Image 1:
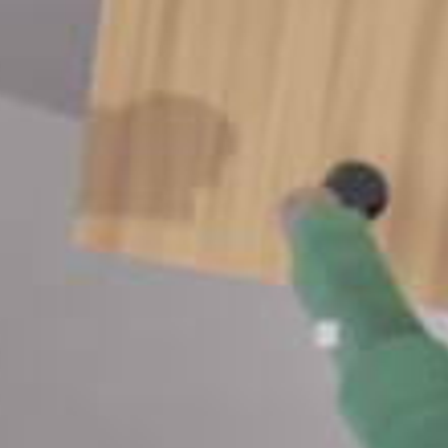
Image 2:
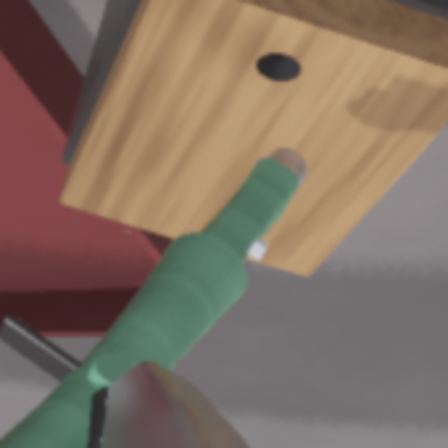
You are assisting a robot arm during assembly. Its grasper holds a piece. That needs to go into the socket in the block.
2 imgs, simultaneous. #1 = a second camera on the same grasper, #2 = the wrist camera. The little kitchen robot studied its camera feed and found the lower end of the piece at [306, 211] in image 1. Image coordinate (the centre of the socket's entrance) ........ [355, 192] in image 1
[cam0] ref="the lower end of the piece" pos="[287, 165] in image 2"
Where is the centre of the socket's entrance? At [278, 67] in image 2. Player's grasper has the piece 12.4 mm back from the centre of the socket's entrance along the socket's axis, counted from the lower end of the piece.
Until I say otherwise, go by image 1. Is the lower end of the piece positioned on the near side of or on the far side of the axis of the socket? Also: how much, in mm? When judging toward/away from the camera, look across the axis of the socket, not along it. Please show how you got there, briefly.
Image 1: tip at [306, 211], socket at [355, 192]
Image 2: tip at [287, 165], socket at [278, 67]
Let g be the gap along the axis, d the offset away from image 1's camera, and s the offset to the right in image 1
s ≈ -3.4 mm
In image 1 it looks 2.2 mm out along the axis: 0.28 g + 0.96 d + 0.04 s = 2.2
In image 2 it looks 11.1 mm out along the axis: 0.78 g - 0.58 d - 0.23 s = 11.1
Solving: g = 12.4 mm, d = -1.2 mm
=> 1.2 mm to the near side
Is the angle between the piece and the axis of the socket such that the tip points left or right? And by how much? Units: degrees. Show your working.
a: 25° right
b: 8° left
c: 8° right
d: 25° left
Tip at [306, 211]
20 mm back along its center line: [392, 373]
If it were straight, that would be at [280, 297]
The difference has a component of 128.9 px right
At about 15.2 px/mm, that's 128.9 / 15.2 = 8.5 mm
Its tail end leans asin(8.5 / 20) = 25° that way, so its tip points left
=> d
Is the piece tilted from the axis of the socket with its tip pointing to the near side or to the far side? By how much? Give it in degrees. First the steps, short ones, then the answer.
Tip at [306, 211]
20 mm back along its center line: [392, 373]
If it were straight, that would be at [280, 297]
The difference has a component of 58.1 px to the far side
At about 13.95 px/mm, that's 58.1 / 13.95 = 4.2 mm
Its tail end leans asin(4.2 / 20) = 12° that way, so its tip points to the near side
=> 12° to the near side
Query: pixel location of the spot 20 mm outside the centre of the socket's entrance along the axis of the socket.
[338, 267]
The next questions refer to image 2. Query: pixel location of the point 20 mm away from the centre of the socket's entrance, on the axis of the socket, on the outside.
[257, 207]
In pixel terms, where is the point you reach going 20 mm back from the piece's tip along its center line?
[212, 260]
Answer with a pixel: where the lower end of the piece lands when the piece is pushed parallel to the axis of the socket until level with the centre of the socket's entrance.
[298, 82]
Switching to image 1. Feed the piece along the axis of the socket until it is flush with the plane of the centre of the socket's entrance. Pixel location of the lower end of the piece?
[319, 169]
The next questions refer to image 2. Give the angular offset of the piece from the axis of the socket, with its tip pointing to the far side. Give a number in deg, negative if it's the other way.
+22
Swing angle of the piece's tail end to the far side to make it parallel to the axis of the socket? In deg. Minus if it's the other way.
+22
